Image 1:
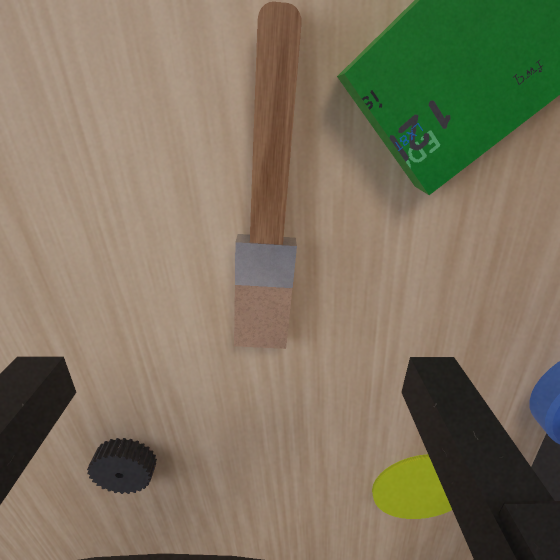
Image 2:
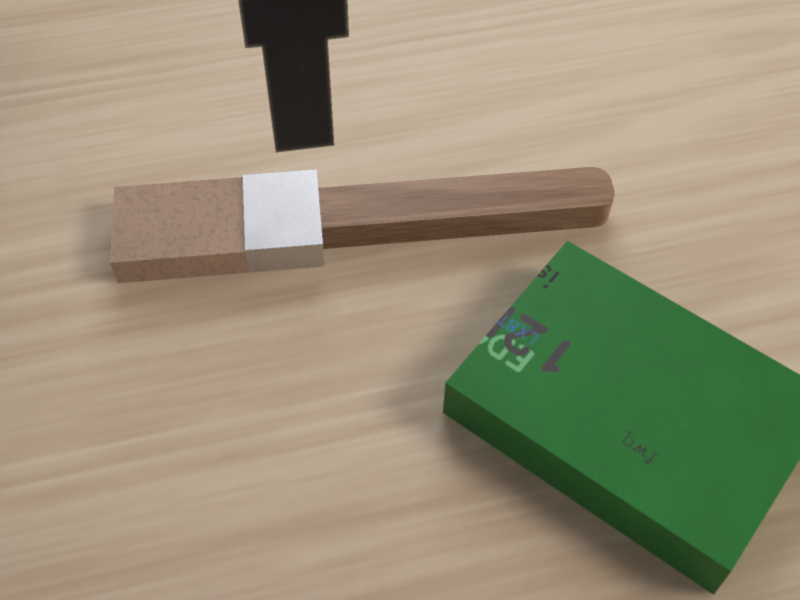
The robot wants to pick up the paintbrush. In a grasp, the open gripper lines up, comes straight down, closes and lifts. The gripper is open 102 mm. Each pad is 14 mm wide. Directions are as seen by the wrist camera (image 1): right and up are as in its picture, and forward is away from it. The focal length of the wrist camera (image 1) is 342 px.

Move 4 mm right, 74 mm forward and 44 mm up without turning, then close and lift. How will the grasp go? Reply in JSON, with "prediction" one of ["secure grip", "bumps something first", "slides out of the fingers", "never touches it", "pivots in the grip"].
{"prediction": "never touches it"}
